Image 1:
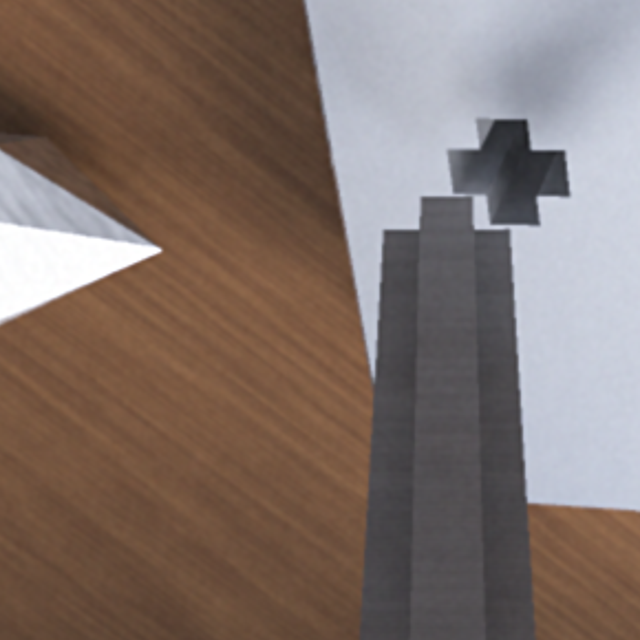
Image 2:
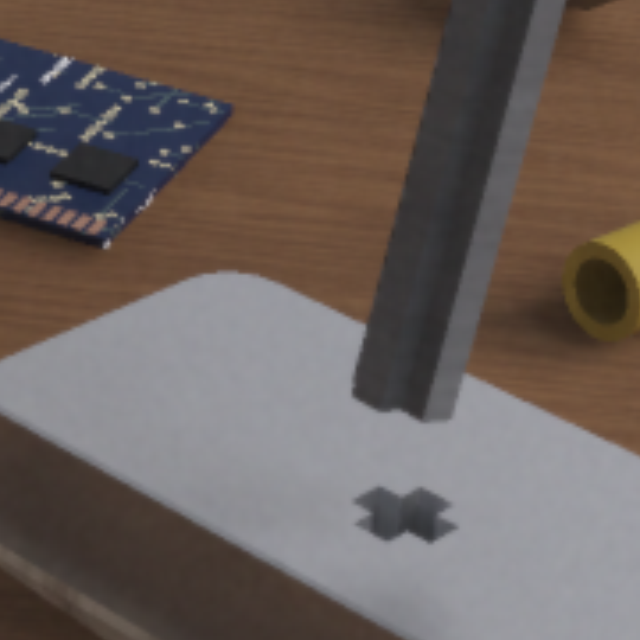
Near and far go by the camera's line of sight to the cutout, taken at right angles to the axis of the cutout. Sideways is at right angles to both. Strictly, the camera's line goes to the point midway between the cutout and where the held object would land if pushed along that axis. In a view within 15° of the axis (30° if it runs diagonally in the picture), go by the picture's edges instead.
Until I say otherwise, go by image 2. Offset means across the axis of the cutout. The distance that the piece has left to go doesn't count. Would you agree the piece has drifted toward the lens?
Yes

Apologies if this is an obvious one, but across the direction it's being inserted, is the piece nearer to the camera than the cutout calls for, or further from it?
nearer

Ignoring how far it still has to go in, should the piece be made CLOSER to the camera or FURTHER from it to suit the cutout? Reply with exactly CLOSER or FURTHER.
FURTHER

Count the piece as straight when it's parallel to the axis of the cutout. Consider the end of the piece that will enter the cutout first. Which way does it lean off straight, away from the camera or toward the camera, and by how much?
Toward the camera, 13°

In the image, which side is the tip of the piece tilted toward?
Left

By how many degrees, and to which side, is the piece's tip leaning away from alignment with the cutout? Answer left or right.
9 degrees, left

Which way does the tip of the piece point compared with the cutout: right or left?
Left

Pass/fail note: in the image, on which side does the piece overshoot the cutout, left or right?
Left

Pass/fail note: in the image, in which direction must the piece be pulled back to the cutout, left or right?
Right

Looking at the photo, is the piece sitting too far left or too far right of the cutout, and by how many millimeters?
Too far left, 1.4 mm
